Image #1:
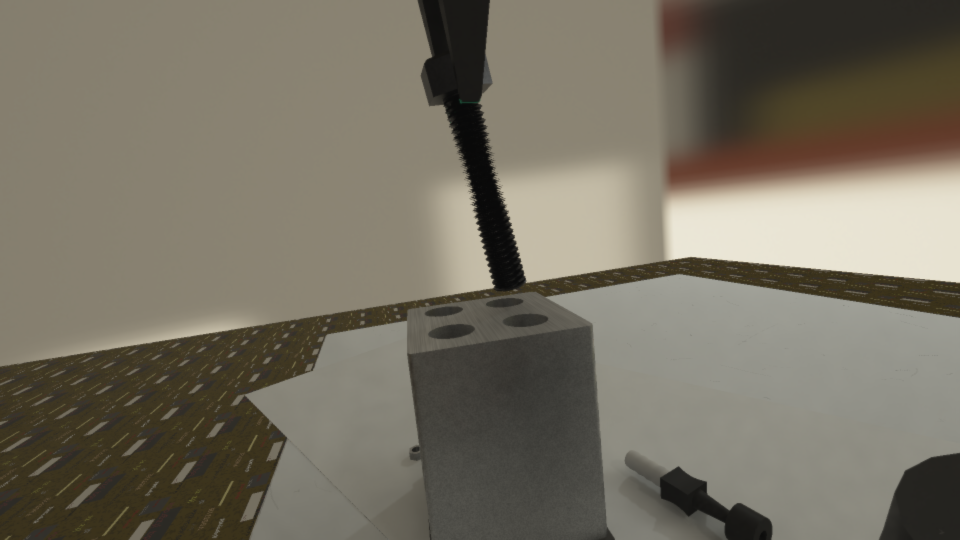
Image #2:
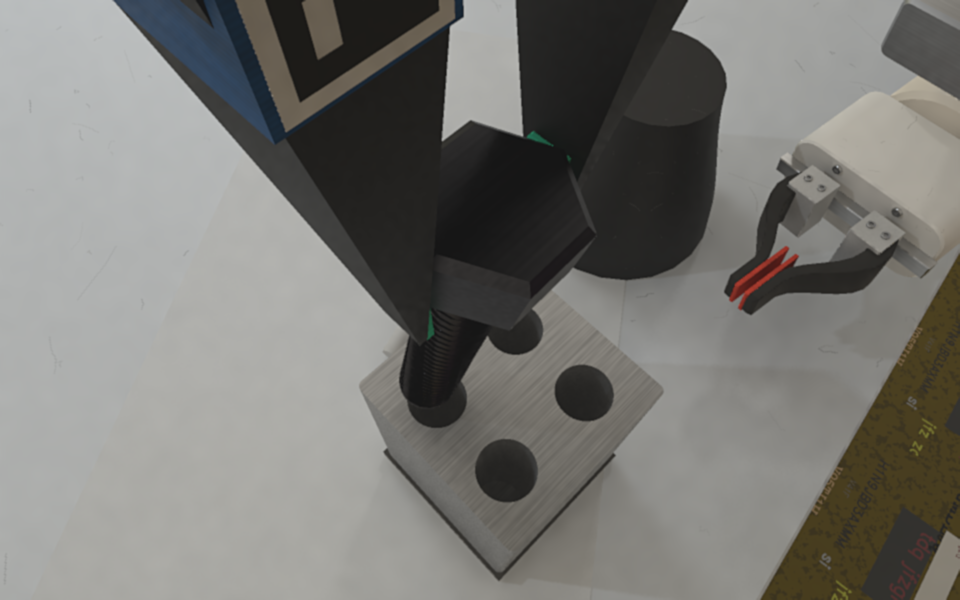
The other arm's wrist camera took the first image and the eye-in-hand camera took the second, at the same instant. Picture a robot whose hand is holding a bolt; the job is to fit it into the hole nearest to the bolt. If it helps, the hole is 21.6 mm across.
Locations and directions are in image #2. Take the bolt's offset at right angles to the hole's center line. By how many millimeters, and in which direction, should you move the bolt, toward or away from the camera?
3.5 mm toward the camera
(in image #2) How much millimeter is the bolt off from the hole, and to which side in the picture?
2.6 mm to the left
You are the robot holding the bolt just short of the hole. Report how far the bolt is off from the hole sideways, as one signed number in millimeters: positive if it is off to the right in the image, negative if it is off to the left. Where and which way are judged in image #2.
-2.6 mm
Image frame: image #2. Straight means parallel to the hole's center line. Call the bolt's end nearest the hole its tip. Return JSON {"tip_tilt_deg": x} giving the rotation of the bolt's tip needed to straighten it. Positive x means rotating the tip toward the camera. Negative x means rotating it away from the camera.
{"tip_tilt_deg": 7}
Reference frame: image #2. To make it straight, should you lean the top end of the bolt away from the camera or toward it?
away
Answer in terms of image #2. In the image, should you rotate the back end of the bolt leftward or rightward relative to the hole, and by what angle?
Leftward, 8°
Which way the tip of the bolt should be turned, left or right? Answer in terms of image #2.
It should be turned to the right.
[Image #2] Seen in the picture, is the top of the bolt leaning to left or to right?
right
